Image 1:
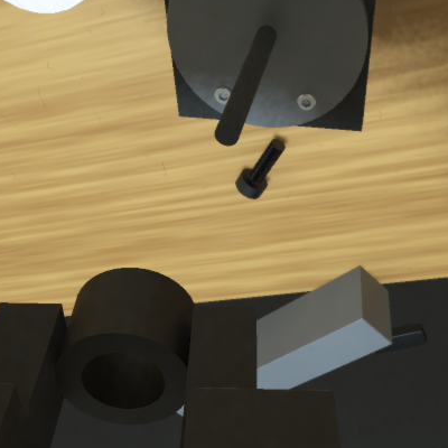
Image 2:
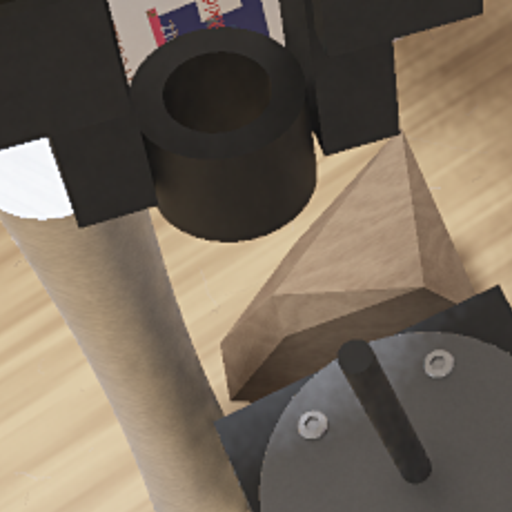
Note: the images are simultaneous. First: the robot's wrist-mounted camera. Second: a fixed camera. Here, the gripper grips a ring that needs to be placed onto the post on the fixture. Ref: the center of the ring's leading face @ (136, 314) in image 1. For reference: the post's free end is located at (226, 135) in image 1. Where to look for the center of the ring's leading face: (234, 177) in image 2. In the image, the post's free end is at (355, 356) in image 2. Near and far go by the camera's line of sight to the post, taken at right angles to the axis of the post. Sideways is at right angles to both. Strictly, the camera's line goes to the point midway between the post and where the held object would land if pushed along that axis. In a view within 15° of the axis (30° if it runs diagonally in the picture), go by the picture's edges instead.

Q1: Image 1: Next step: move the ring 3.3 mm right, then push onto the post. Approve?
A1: Not yet. Tilt the ring's back end 8 deg left and 11 deg to the far side, pivoting on its leading end. Then make that move, and slide it straight on.
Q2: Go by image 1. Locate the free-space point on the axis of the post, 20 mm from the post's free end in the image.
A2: (207, 183)
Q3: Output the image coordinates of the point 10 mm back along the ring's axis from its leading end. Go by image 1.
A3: (129, 350)
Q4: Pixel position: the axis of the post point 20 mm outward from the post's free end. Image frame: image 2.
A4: (328, 306)
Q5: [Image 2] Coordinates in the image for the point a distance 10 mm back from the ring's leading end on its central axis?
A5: (224, 130)
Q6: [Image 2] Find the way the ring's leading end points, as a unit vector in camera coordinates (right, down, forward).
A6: [-0.01, 0.50, 0.86]
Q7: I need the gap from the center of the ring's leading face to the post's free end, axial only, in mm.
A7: 63.5
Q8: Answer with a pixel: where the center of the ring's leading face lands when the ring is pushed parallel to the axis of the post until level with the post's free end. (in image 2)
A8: (336, 358)
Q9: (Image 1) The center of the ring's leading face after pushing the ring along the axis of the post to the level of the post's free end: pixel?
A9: (214, 130)
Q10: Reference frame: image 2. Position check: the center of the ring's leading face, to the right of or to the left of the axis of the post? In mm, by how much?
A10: 3.1 mm left
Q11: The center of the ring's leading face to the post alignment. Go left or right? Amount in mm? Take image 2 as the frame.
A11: 3.1 mm right
